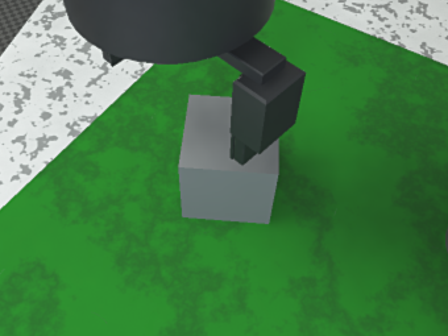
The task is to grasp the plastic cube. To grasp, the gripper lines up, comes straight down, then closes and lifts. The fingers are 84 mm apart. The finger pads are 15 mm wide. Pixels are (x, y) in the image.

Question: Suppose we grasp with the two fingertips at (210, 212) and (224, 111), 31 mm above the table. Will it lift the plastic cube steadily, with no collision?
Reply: Yes.
